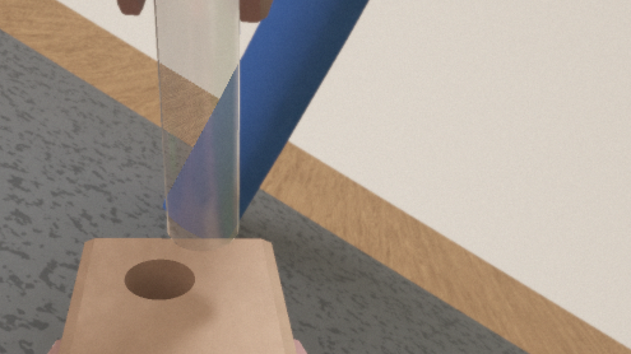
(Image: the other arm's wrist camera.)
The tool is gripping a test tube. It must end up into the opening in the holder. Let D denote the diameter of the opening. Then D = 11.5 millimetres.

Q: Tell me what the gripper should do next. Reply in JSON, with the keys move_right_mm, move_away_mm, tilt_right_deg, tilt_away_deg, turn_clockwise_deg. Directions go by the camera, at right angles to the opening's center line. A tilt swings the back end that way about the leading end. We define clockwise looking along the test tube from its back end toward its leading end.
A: {"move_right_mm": -6.7, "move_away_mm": 4.0, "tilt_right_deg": 3, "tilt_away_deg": -1, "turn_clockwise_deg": 0}

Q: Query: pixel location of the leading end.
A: [203, 234]

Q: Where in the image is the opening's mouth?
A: [159, 278]

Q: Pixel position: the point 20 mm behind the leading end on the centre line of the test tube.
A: [199, 103]

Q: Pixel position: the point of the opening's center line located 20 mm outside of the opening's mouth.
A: [158, 166]

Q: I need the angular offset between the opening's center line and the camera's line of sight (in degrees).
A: 55

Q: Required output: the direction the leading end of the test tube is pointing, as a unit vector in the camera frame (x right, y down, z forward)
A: [0.03, 0.85, 0.52]

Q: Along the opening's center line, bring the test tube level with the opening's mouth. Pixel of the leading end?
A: [201, 293]

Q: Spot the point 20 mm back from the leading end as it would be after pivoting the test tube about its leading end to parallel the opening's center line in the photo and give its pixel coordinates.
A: [206, 104]

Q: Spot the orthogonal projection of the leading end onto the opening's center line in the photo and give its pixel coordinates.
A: [158, 220]

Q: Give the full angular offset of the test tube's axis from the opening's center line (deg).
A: 3
